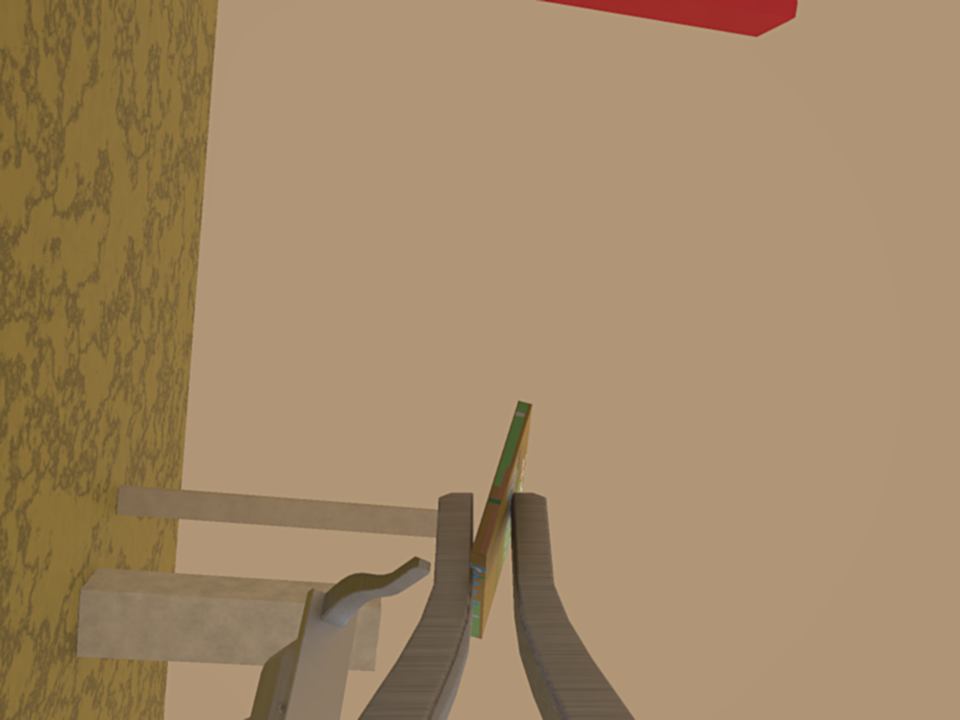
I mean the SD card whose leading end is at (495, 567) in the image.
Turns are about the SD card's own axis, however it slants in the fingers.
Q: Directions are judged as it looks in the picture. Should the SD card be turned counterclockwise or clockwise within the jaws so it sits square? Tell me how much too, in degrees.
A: counterclockwise, 16°
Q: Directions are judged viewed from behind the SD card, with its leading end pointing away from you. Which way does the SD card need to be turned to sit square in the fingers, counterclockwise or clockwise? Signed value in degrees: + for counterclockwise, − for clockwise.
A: 16
